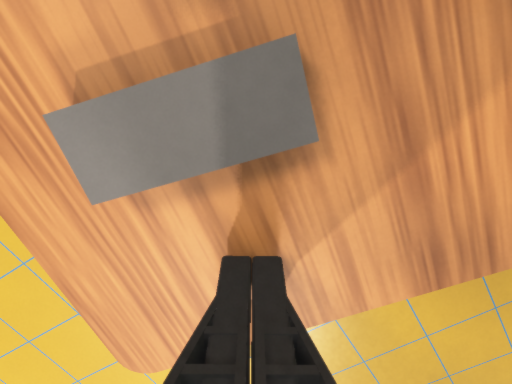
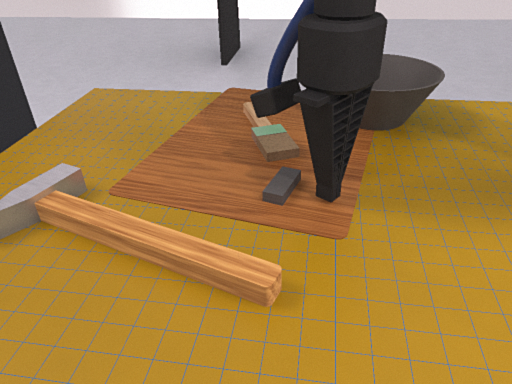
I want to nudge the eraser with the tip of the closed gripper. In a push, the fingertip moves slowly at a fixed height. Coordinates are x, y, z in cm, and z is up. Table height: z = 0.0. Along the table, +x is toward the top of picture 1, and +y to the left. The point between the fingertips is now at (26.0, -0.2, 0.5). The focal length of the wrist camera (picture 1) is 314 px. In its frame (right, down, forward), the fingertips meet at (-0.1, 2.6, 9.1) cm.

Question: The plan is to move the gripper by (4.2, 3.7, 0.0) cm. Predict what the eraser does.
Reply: It slides, and turns clockwise by about 40° (seen from above).

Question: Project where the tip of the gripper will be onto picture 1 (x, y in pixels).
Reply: (93, 142)
